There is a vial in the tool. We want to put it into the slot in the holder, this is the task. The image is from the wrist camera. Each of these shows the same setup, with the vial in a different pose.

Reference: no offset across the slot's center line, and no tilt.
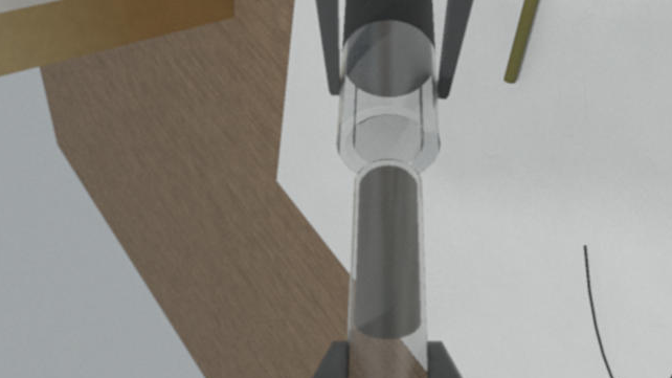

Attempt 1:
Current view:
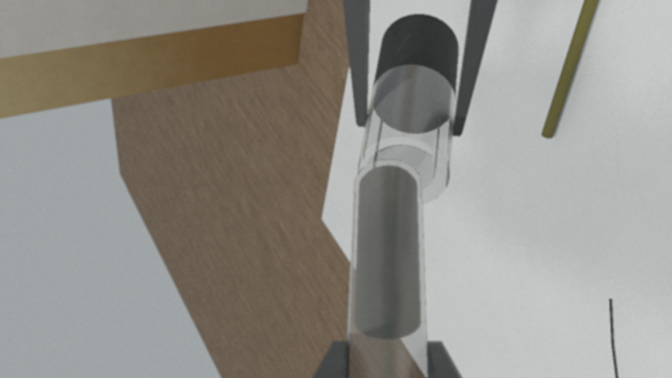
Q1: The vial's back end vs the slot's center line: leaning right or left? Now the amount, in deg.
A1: 6° right

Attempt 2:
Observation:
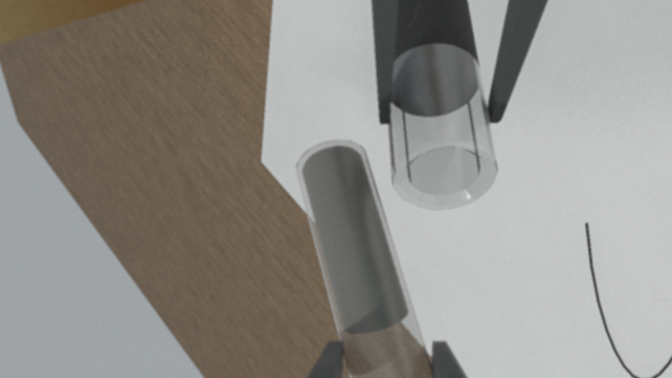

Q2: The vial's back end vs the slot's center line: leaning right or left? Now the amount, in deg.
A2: 12° right

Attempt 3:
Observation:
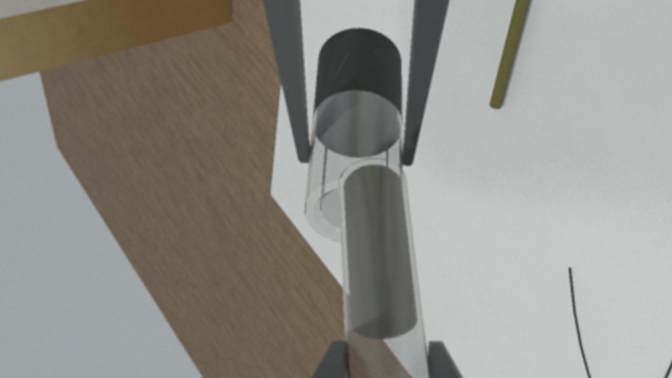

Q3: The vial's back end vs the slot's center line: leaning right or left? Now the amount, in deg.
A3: 4° right

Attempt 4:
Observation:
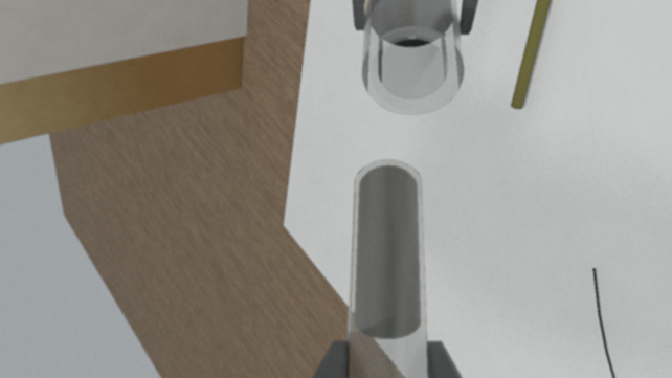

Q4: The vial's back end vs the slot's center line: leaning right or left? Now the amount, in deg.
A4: 0°

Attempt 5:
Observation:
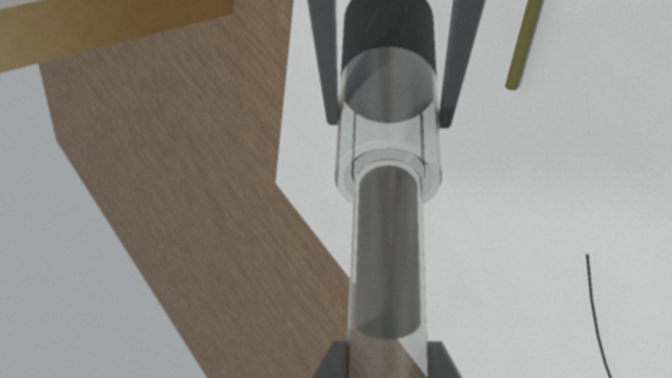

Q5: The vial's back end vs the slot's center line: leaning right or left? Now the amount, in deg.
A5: 0°

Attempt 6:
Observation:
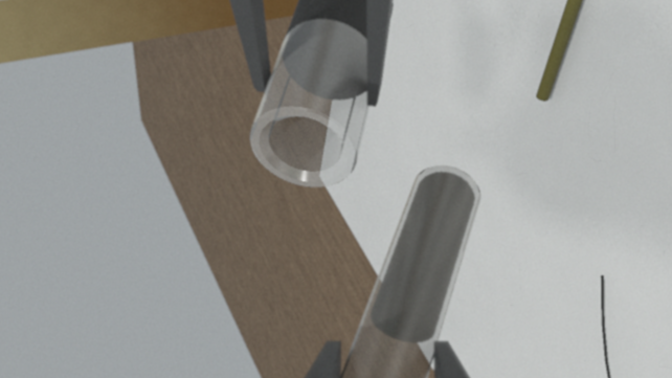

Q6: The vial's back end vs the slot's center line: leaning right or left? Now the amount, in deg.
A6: 8° left

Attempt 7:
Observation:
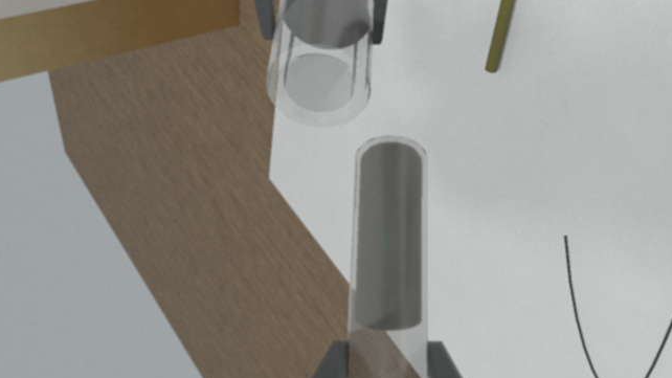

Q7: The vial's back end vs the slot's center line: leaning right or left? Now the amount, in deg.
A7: 1° right
